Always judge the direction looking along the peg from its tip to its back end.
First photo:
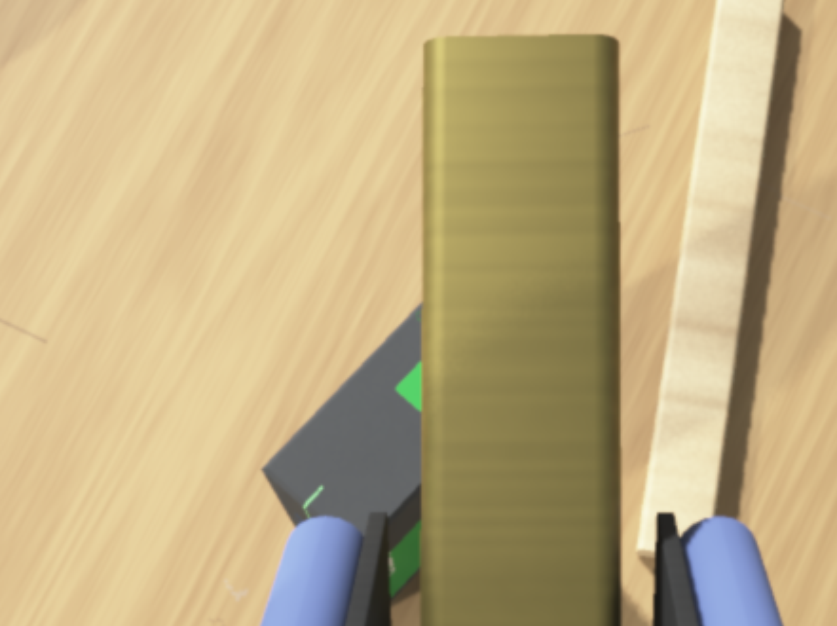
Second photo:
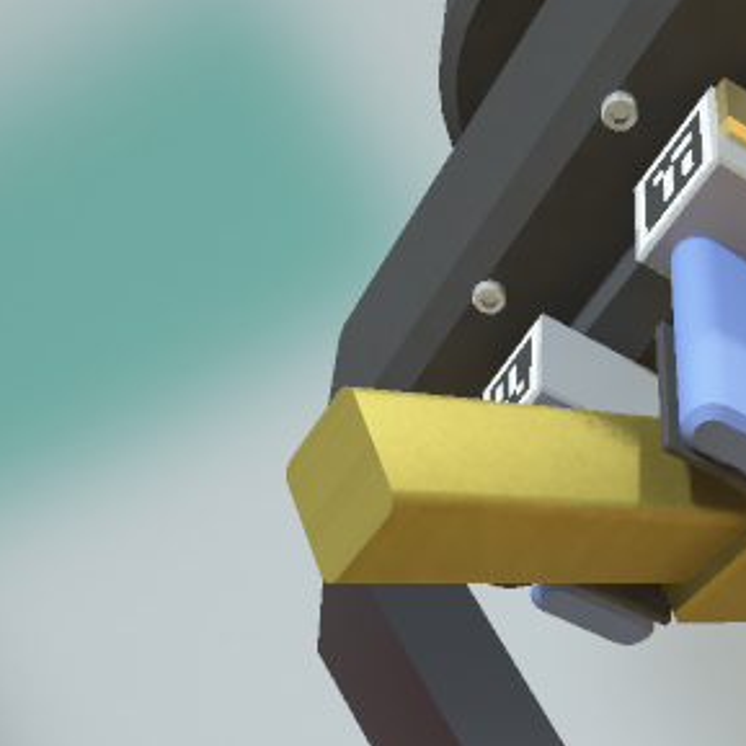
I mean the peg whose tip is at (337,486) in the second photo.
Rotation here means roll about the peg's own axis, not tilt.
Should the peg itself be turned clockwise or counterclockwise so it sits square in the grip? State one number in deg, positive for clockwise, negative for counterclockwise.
-3
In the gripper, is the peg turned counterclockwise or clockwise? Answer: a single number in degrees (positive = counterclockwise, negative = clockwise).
-3
